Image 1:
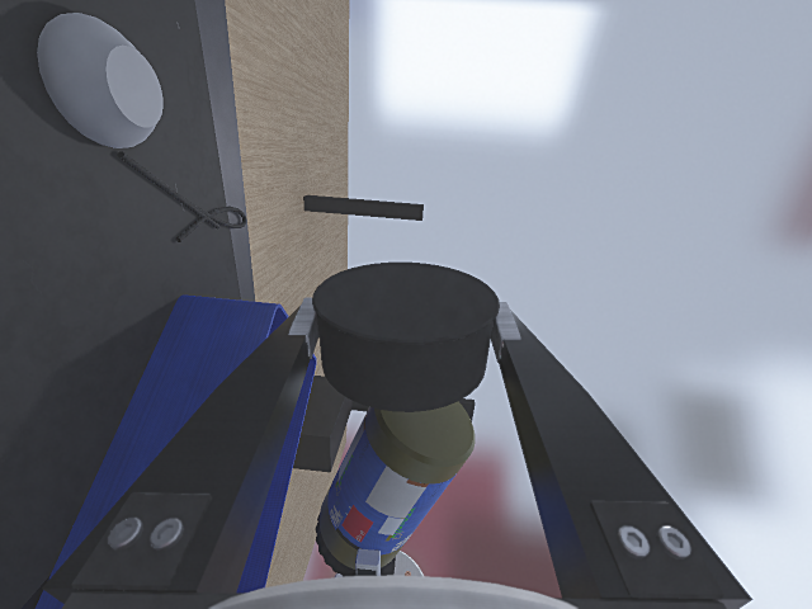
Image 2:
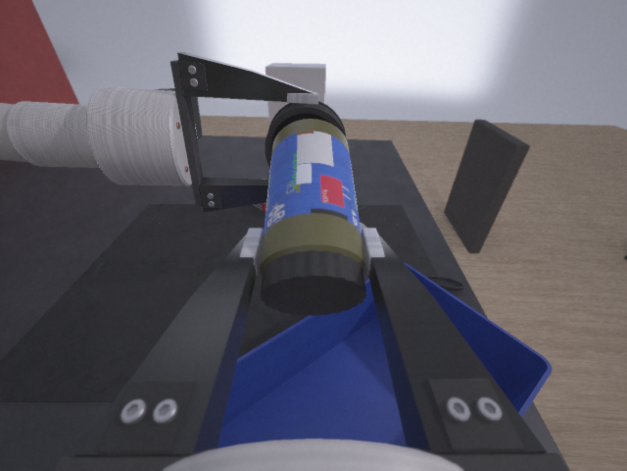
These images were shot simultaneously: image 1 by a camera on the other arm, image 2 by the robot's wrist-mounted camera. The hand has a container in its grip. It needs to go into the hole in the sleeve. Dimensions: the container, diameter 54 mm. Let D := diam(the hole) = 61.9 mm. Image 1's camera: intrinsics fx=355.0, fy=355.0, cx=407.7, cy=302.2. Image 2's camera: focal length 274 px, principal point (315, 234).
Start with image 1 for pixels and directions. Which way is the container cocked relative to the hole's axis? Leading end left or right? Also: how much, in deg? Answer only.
Right, 21°

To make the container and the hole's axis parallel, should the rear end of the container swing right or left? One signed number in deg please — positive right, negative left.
21

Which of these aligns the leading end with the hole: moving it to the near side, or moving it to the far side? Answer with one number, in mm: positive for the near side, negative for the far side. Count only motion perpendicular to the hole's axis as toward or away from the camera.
3.6

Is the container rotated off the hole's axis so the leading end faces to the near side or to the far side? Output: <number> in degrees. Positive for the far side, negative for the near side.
-2

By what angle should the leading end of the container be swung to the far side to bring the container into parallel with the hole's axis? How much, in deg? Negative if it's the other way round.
2

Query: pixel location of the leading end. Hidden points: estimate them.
(427, 413)

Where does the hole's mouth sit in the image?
(404, 354)

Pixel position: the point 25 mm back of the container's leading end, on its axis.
(407, 445)

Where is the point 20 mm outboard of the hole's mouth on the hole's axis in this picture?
(403, 391)

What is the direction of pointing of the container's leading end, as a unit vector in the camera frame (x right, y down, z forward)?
[0.38, -0.81, -0.44]

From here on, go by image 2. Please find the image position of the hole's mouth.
(306, 152)

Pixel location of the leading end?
(310, 151)

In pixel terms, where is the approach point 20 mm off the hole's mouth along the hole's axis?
(305, 160)

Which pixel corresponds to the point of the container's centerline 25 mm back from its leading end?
(311, 176)

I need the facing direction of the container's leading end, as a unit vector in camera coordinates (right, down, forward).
[-0.02, -0.82, 0.57]

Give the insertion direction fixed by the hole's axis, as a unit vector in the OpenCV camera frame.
[-0.01, -0.57, 0.82]

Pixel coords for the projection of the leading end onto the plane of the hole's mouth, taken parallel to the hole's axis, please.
(310, 137)

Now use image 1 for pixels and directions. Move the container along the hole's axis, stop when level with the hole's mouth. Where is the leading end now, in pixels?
(431, 351)
